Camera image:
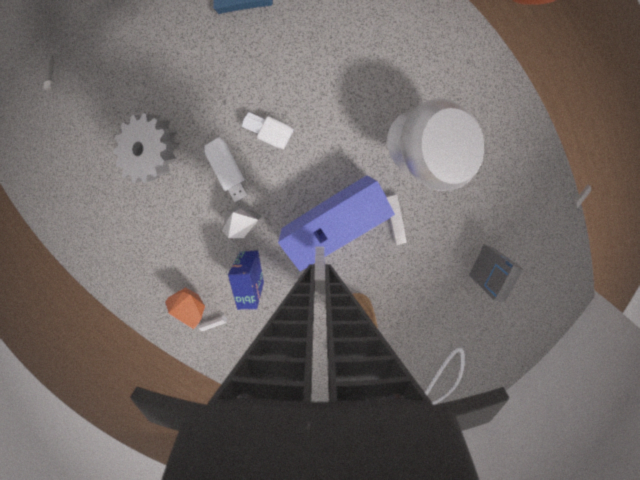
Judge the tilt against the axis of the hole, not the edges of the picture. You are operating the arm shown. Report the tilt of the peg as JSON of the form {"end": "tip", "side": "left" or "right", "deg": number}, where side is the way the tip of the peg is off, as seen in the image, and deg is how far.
{"end": "tip", "side": "right", "deg": 3}
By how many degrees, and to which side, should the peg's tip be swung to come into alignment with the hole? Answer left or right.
3 degrees, left
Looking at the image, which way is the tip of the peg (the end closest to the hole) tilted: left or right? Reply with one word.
right
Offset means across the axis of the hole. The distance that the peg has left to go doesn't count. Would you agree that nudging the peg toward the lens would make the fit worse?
No
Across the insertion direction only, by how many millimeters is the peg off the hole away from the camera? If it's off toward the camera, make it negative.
+9 mm
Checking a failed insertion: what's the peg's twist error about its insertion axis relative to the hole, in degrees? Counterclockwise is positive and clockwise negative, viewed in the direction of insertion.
-33°
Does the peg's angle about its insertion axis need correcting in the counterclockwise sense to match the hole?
Yes.
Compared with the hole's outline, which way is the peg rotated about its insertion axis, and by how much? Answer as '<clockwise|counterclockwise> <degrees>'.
clockwise 33
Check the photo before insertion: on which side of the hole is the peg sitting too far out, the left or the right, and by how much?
The left, 2 mm
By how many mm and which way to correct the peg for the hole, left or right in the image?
2 mm right
